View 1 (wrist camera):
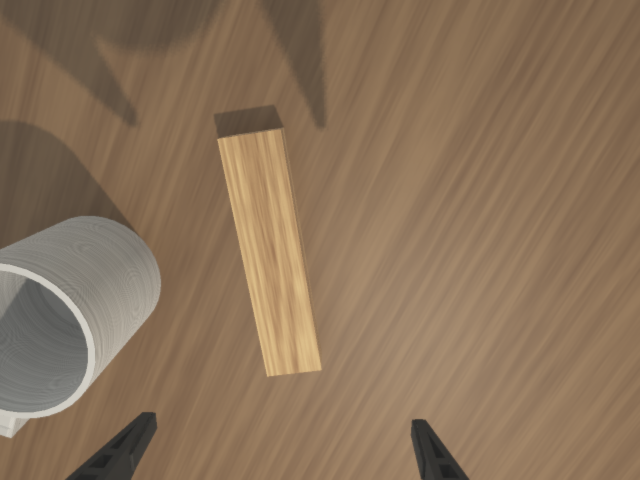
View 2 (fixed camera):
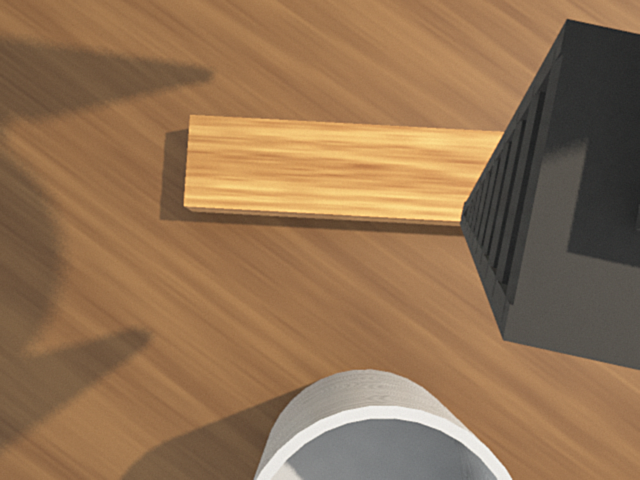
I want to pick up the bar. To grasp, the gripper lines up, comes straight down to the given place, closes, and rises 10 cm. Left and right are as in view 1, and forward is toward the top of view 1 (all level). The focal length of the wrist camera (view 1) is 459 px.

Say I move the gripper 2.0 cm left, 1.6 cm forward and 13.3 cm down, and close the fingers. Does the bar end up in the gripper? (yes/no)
yes

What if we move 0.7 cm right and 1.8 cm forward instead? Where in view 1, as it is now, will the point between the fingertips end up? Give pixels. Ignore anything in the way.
[302, 380]

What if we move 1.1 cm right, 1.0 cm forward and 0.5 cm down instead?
[315, 392]
